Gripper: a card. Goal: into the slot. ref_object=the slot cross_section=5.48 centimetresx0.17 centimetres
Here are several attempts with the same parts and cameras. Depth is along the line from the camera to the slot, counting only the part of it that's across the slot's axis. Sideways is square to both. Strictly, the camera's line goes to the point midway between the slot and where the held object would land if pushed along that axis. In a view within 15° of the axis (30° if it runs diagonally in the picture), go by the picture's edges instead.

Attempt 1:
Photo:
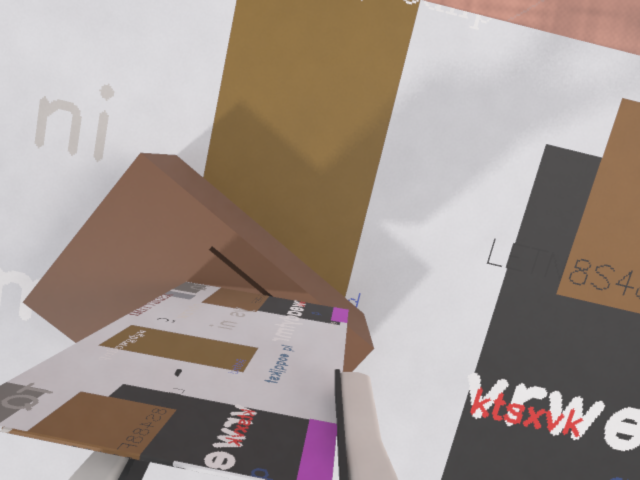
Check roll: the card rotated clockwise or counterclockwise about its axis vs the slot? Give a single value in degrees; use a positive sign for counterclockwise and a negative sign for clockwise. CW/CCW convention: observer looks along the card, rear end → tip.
33

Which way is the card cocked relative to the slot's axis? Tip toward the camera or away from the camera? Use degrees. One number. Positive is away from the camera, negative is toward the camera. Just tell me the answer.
1

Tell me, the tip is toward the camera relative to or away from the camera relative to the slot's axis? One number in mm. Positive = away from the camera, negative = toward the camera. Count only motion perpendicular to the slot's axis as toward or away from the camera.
-1

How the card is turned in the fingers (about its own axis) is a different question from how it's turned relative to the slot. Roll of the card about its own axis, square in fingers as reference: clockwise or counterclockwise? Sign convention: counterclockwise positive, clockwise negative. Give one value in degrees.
-9

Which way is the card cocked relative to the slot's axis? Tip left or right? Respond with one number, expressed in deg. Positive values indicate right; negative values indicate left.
6

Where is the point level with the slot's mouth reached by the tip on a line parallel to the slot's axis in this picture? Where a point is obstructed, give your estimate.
(267, 294)

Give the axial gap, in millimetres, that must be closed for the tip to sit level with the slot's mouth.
3 mm

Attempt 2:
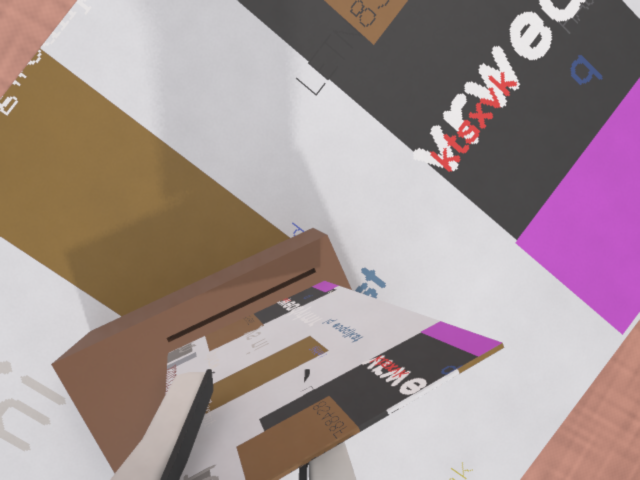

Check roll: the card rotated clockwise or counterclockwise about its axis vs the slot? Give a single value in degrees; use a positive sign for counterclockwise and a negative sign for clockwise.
-3

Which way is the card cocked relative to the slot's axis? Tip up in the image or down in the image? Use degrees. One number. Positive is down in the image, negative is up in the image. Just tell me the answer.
4

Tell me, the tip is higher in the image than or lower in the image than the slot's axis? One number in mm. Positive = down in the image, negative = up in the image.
2

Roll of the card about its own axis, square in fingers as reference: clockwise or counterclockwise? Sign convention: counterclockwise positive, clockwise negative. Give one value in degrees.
22

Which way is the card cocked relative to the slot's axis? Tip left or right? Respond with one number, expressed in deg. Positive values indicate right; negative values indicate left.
-9

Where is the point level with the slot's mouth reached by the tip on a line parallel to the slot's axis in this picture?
(250, 308)

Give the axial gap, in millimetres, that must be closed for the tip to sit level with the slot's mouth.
Unclear from nearly end-on: probably 0 to 13 mm. A look from the side would settle it.

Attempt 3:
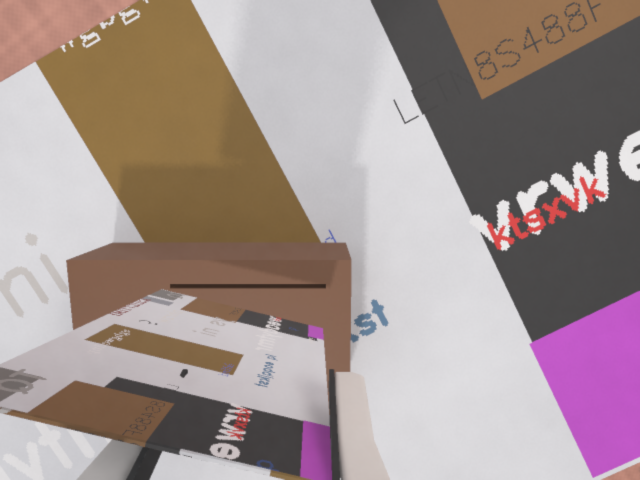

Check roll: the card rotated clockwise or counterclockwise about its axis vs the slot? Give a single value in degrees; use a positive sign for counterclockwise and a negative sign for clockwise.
-14

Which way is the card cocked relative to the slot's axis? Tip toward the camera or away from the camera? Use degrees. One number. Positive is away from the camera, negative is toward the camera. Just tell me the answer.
6

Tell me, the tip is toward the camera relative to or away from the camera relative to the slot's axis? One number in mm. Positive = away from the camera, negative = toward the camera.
4

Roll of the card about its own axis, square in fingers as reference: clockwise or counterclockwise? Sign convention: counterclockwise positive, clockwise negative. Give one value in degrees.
-14

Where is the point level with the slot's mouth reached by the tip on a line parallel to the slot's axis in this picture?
(248, 299)

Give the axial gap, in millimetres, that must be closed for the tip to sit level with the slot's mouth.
12 mm

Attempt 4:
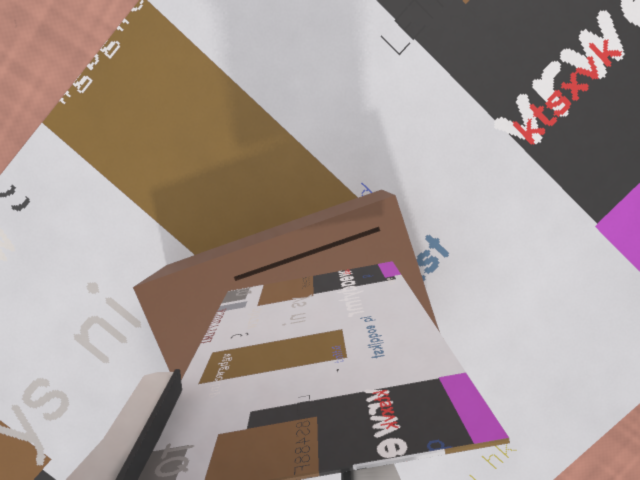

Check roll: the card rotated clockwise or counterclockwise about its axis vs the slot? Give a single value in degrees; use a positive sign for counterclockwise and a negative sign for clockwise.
-9

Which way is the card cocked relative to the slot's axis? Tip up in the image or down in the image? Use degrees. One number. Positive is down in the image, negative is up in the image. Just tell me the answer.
-4

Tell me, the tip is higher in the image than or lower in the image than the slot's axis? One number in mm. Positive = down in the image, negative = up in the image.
5

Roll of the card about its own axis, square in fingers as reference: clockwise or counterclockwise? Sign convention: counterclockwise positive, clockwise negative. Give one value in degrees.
10

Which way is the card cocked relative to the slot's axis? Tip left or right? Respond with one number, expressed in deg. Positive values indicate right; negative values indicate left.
-1

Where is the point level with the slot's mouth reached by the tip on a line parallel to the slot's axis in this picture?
(311, 266)

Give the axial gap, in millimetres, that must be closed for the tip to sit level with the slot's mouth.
Unclear from nearly end-on: probably 2 to 19 mm. A look from the side would settle it.

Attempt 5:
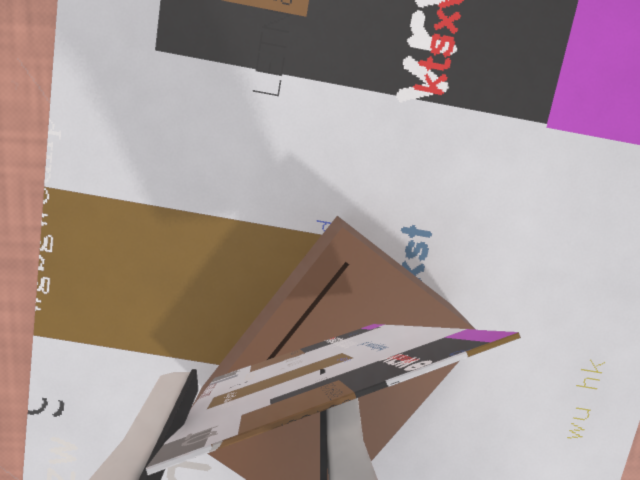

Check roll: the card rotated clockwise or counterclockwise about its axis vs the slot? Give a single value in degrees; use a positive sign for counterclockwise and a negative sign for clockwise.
-36

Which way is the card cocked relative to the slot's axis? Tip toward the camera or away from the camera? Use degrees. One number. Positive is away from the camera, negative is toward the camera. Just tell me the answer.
20

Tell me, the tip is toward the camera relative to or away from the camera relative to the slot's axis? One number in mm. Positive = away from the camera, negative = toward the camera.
4

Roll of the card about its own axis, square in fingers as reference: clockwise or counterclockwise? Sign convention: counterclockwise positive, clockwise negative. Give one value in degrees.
18

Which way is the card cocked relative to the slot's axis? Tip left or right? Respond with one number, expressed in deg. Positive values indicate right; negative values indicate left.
-5

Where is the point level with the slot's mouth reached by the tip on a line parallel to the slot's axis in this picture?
(298, 332)

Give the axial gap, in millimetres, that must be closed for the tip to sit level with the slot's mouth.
17 mm

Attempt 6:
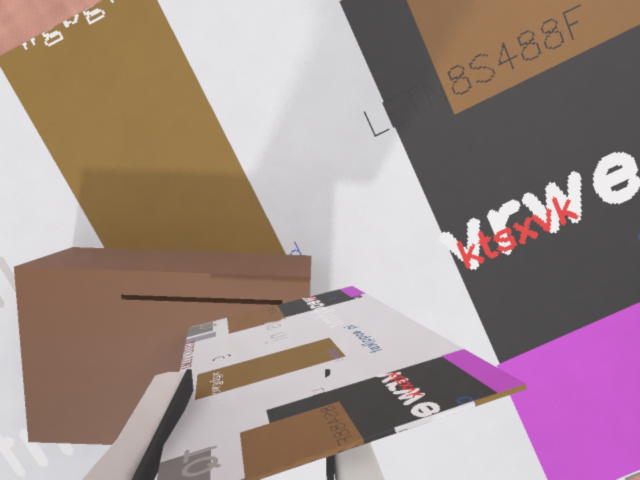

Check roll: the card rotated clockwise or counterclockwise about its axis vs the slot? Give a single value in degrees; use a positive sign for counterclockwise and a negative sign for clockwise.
13

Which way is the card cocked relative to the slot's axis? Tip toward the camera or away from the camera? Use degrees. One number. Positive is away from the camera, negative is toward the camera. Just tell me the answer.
12

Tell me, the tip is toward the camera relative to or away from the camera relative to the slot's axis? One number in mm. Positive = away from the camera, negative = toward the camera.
-13

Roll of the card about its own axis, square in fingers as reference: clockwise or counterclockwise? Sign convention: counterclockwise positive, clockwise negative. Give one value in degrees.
12

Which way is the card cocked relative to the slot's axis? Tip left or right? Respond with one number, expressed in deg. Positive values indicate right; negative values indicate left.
-9

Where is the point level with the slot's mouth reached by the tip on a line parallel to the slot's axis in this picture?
(276, 299)

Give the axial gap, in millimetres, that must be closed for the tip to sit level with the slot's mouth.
8 mm

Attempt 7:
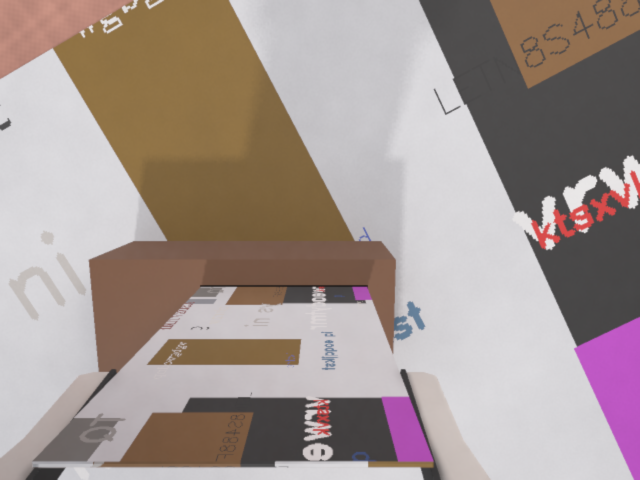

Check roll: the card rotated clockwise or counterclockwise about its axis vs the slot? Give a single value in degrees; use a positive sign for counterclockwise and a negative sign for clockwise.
0

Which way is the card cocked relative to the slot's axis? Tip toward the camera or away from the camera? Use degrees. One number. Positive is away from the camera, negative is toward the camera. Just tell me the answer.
0

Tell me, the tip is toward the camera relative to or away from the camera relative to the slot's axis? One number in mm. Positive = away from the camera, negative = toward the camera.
0

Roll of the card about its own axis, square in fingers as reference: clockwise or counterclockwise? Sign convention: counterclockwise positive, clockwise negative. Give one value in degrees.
0

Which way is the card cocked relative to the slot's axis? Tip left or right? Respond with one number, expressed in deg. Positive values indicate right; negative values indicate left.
0

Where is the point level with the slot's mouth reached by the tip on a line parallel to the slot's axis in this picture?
(284, 287)

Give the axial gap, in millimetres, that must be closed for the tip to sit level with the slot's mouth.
1 mm

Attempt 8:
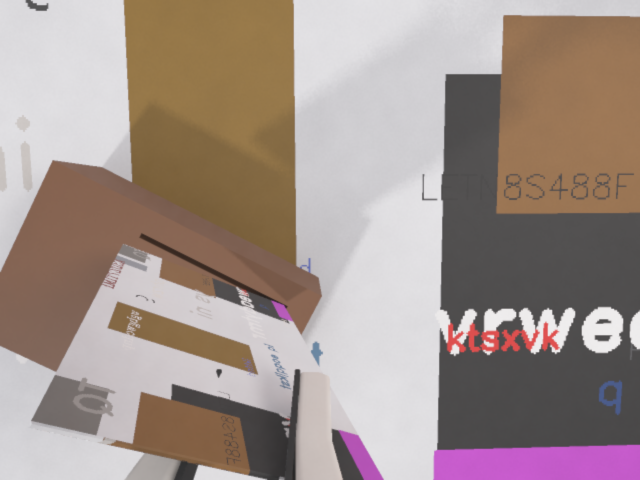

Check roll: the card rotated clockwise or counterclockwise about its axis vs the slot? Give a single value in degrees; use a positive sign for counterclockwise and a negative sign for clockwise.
1

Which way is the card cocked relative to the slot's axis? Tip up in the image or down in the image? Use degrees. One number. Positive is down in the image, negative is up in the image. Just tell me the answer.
-8

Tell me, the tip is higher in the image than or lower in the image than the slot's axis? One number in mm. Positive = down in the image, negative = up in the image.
0

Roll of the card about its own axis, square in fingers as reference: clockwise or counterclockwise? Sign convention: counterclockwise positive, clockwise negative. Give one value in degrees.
-28

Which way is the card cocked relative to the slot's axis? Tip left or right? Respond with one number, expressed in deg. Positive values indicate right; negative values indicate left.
-15

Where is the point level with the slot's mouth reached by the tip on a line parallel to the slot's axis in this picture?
(214, 272)

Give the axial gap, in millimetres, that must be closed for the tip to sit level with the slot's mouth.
Unclear from nearly end-on: probably 0 to 13 mm. A look from the side would settle it.
